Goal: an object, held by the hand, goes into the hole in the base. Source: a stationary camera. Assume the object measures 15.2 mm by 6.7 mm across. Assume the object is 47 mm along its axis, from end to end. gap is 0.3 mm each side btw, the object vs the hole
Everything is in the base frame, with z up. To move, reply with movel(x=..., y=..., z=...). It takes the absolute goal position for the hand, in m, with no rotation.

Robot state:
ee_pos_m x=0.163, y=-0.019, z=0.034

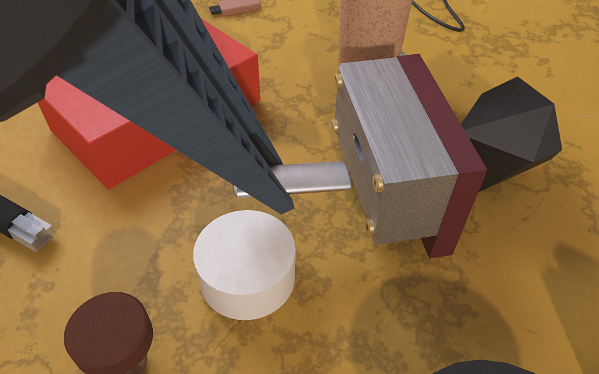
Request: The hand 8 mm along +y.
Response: movel(x=0.163, y=-0.011, z=0.034)
